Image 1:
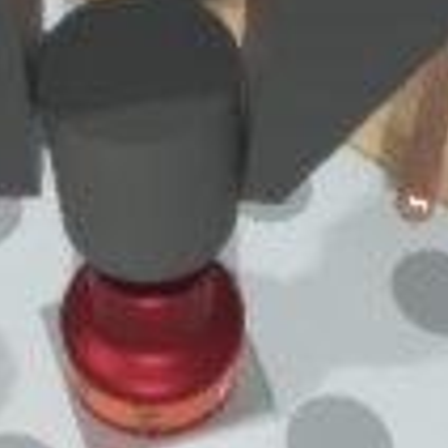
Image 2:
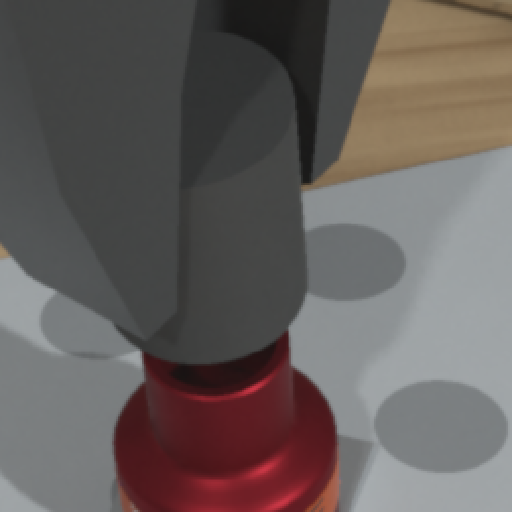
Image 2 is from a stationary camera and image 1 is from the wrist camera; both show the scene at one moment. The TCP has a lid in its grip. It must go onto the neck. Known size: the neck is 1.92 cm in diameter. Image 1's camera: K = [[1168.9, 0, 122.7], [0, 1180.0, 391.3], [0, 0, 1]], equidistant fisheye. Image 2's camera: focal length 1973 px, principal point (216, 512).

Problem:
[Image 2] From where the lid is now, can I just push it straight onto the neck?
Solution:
Yes. It's lined up and straight, so slide it straight on.
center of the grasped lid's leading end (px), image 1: (149, 206)
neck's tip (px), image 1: (150, 247)
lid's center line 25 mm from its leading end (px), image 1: (139, 89)
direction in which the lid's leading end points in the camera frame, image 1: [0.07, 0.44, 0.89]
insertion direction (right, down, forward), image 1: [0.03, 0.45, 0.89]
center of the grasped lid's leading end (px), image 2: (206, 286)
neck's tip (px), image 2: (214, 341)
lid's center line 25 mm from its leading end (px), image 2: (185, 138)
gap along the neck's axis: 9.7 mm
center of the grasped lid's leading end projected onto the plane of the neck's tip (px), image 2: (211, 339)
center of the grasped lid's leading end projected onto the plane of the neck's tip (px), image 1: (150, 244)
